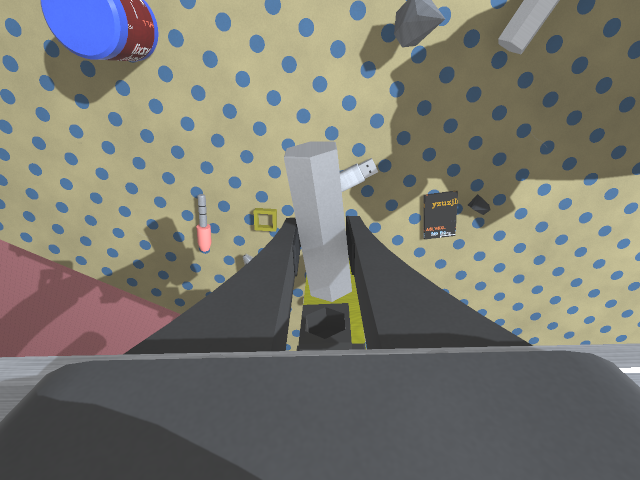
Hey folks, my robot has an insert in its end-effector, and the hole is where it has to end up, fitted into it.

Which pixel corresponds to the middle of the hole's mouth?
(325, 322)
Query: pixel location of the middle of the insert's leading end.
(331, 286)
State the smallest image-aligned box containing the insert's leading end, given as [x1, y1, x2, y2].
[311, 273, 351, 301]
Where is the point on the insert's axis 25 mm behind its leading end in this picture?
(323, 236)
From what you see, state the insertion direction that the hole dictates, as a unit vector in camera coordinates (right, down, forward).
[0.08, 0.88, 0.47]
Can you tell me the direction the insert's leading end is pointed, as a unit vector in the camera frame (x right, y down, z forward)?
[0.13, 0.84, 0.52]
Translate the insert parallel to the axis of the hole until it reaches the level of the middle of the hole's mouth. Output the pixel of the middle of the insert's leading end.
(333, 322)
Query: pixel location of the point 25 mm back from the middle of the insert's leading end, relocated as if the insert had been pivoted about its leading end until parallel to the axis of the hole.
(327, 234)
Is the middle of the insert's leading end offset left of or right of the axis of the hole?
Right
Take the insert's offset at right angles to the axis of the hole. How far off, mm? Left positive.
-3.8 mm
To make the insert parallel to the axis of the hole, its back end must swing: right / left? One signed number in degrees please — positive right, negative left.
3
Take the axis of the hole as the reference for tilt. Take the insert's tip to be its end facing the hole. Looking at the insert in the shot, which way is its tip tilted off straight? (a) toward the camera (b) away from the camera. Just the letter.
b
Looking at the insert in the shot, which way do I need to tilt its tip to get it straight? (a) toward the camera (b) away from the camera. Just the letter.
a
